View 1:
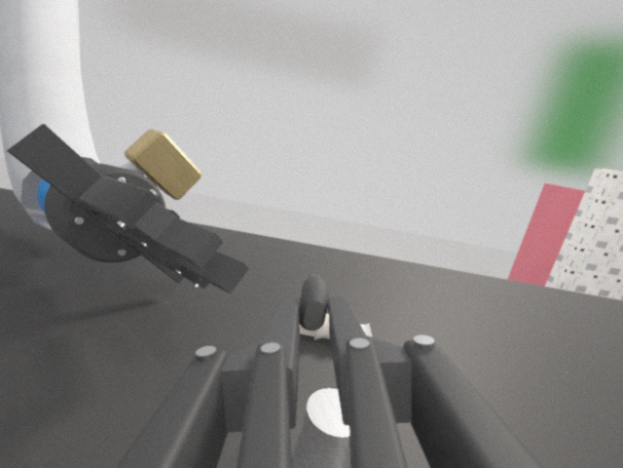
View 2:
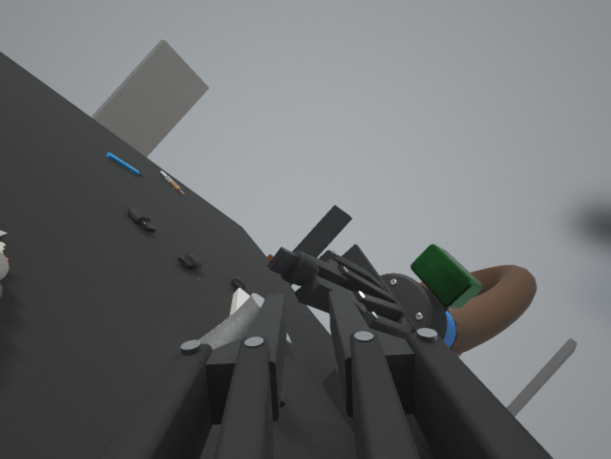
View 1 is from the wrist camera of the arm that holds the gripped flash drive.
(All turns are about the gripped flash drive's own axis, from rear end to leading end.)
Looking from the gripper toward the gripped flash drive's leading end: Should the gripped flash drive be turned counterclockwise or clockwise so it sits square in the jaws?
counterclockwise
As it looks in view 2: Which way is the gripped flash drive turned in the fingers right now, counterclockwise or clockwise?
counterclockwise
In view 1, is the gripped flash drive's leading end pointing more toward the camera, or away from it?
away
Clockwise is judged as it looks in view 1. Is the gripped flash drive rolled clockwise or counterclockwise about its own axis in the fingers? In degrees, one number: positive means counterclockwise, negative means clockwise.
-13
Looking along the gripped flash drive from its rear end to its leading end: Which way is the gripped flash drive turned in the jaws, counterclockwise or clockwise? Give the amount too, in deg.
clockwise, 13 degrees
